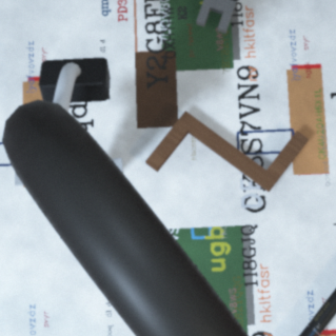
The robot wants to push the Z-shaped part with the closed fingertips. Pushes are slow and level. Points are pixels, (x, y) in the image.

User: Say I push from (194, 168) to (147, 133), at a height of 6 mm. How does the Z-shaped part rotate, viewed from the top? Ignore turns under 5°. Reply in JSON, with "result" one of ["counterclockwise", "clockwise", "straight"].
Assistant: {"result": "clockwise"}

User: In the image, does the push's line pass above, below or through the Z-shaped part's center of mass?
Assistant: Below it
